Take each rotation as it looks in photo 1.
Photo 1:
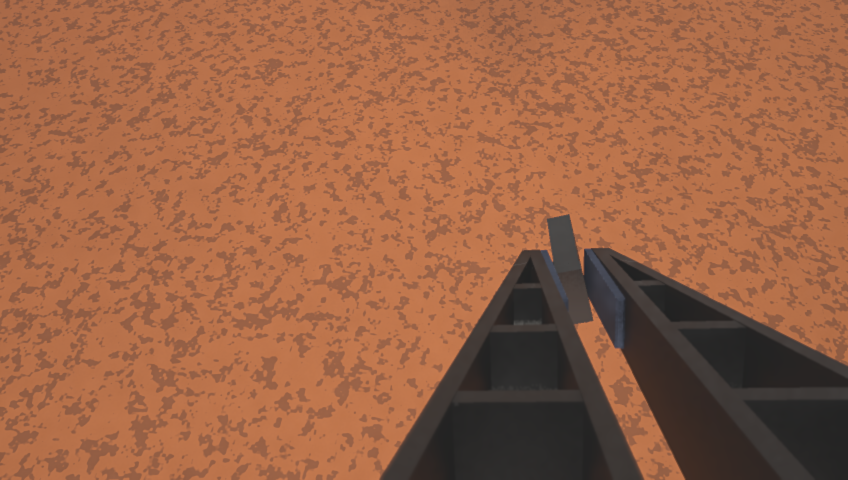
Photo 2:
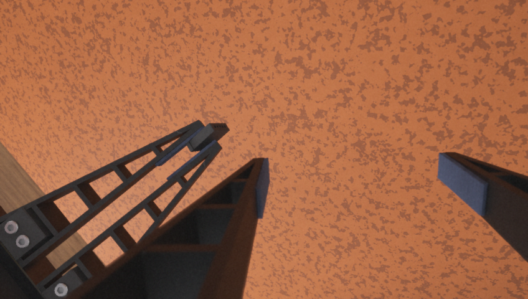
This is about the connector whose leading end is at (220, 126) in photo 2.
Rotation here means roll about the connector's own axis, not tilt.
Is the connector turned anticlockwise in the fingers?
Yes
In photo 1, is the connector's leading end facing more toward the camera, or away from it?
Away
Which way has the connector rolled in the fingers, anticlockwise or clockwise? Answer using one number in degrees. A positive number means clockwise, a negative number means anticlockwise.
-14
